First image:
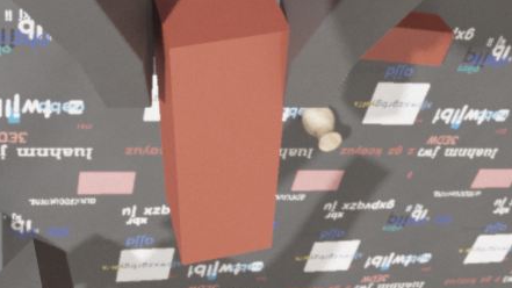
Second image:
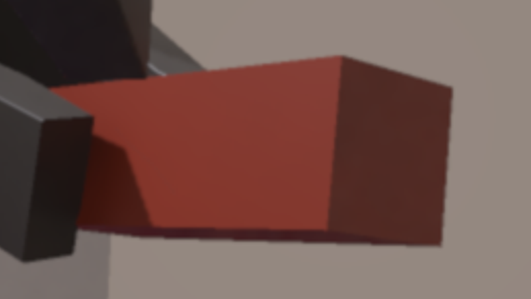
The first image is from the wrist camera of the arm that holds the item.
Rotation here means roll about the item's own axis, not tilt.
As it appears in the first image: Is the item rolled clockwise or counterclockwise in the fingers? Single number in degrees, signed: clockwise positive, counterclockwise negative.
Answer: -13
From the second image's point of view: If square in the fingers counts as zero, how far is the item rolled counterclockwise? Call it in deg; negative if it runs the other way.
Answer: -13
